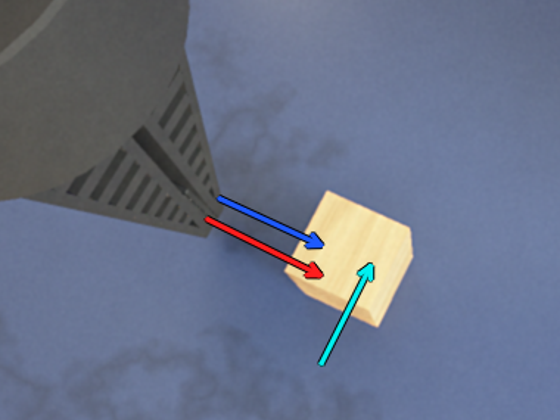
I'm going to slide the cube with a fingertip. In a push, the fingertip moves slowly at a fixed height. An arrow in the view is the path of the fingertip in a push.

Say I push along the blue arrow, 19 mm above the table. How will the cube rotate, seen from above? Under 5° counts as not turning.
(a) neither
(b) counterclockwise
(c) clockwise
a
